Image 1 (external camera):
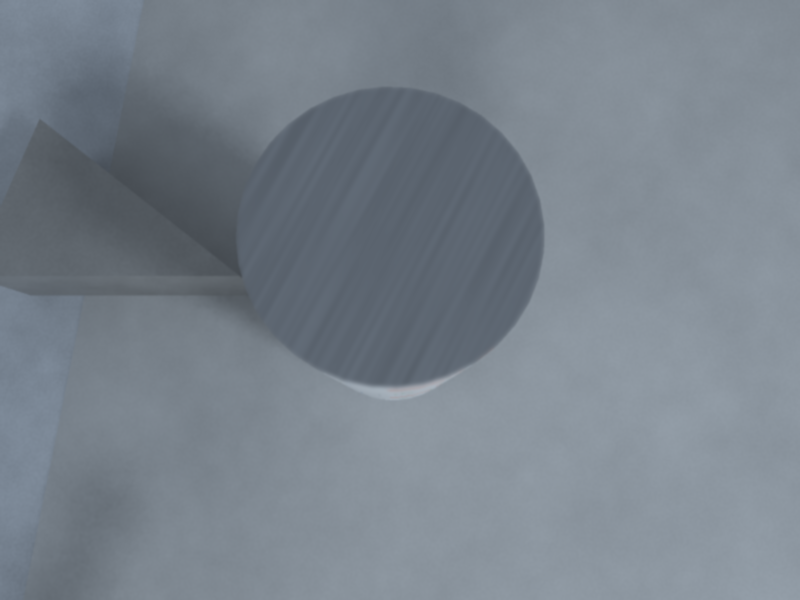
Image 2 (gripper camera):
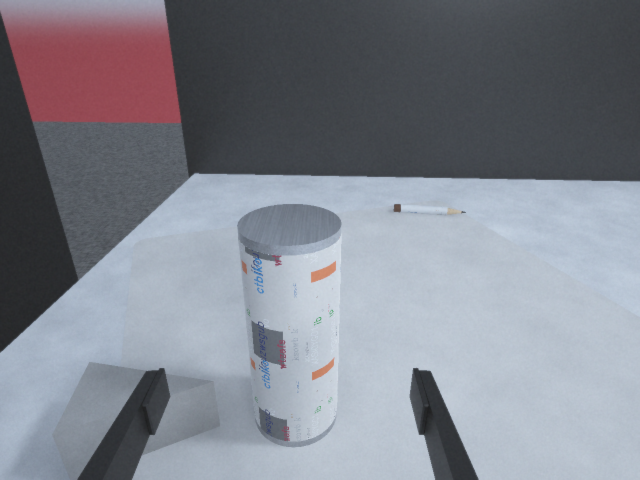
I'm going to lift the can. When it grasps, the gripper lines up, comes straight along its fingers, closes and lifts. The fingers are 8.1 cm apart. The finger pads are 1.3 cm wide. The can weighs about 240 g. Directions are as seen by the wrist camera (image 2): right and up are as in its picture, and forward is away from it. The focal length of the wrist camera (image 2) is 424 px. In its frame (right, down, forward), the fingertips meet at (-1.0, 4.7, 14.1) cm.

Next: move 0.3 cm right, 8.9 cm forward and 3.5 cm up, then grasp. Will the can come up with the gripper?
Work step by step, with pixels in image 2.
Open fingertips: (232, 262) and (382, 262)
Their height above the table: 10.9 cm
Way in: clear.
The fingers overlap it by 2.9 cm from their tips.
Width at the pads: 5.3 cm
Once gripped, the pads press on it about 5° from head-on.
Weight: about 240 g
Center of mass: (293, 328)
The pads can hold that.
Answer: Yes.
